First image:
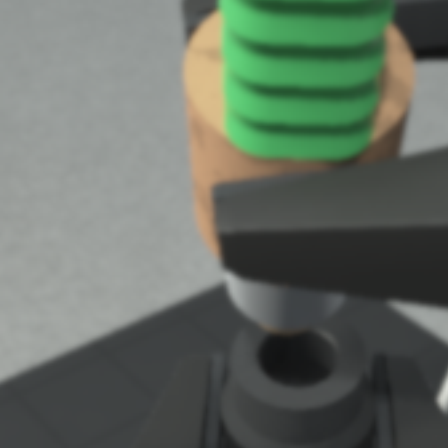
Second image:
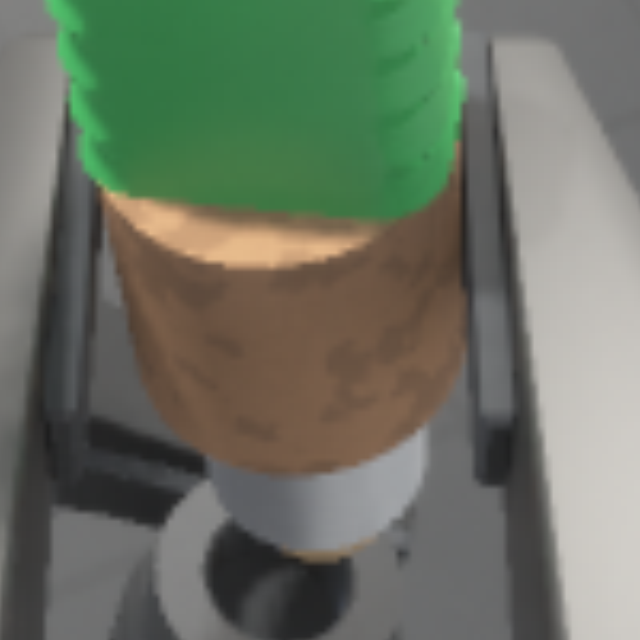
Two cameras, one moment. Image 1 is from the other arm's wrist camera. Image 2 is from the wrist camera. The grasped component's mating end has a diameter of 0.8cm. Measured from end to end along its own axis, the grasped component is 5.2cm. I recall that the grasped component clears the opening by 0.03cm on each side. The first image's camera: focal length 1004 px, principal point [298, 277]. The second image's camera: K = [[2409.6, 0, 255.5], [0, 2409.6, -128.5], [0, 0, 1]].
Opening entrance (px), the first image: [298, 355]
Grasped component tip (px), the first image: [286, 303]
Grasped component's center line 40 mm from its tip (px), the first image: [302, 21]
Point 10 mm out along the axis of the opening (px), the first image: [298, 291]
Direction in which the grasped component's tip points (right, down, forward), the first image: [-0.04, 0.54, 0.84]
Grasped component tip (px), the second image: [323, 501]
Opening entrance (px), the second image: [279, 575]
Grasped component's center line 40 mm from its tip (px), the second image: [263, 50]
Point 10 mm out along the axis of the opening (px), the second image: [306, 487]
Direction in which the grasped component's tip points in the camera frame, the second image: [0.09, 0.71, 0.70]
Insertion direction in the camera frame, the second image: [-0.15, 0.70, 0.70]
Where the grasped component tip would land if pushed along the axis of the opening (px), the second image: [303, 561]
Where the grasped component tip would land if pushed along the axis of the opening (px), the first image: [287, 346]

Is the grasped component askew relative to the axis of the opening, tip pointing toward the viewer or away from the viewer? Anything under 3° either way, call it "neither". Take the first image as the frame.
Away

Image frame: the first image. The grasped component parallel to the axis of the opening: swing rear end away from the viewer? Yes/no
Yes

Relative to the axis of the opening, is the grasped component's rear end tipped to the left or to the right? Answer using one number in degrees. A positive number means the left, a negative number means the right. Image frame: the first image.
-2

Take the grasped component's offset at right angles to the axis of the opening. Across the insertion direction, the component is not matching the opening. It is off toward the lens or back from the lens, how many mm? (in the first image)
Back from the lens, 1.3 mm.

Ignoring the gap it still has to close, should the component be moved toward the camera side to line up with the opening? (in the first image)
Yes
